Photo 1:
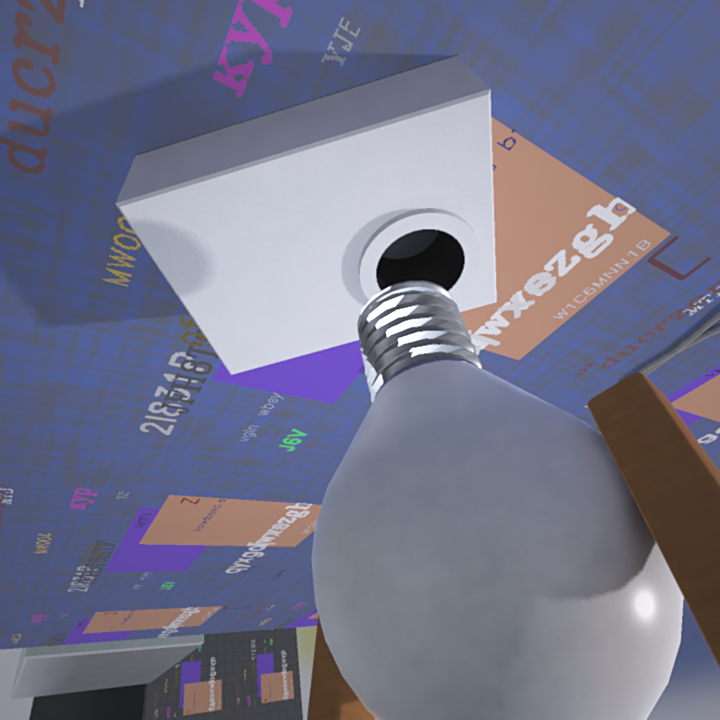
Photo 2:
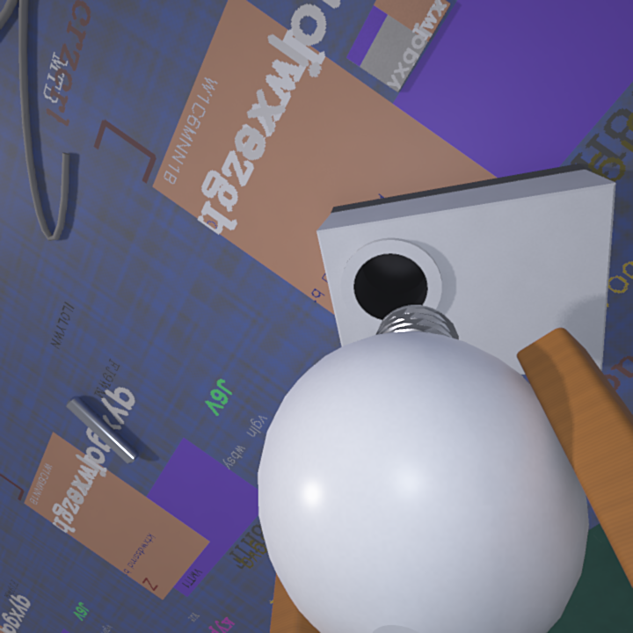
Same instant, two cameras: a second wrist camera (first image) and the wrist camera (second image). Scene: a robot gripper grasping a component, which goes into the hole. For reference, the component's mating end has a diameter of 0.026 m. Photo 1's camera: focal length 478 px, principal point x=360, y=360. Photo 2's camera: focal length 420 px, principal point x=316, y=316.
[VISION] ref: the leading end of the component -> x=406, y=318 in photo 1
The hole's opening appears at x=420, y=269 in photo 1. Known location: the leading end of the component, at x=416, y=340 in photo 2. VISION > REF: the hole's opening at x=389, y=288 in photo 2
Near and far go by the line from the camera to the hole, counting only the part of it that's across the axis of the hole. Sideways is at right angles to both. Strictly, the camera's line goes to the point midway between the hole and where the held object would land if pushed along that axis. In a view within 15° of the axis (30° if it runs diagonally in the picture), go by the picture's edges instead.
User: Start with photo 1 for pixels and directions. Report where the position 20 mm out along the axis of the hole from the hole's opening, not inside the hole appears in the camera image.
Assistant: x=437, y=312

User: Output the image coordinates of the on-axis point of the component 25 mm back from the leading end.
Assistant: x=430, y=397

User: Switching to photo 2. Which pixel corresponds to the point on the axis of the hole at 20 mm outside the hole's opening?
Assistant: x=385, y=312

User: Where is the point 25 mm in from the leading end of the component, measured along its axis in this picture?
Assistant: x=414, y=383

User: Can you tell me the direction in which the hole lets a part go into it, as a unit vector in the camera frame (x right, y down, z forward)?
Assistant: [0.22, -0.45, 0.87]

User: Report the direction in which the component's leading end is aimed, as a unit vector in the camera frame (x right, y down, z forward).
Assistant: [0.23, -0.40, 0.89]

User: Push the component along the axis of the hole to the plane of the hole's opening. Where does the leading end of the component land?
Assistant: x=417, y=304

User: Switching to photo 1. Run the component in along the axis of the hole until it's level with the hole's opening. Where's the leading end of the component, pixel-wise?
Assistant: x=386, y=257

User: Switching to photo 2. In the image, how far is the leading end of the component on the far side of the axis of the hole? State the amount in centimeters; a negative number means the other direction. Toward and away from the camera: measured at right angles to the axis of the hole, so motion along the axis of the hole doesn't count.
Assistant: 0.54

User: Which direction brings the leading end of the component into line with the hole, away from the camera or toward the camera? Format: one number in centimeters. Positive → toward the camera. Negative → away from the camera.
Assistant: 0.54

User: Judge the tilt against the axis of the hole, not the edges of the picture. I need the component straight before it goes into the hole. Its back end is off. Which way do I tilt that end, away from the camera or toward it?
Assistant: Away from the camera.

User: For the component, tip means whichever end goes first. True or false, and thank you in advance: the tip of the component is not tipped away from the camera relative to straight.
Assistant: False

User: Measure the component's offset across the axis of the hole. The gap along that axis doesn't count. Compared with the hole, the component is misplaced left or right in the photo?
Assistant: Right

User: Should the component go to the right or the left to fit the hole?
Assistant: It should go to the left.

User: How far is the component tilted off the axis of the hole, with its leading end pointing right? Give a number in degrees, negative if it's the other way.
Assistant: 0

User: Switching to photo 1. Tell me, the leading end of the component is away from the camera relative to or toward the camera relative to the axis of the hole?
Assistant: toward
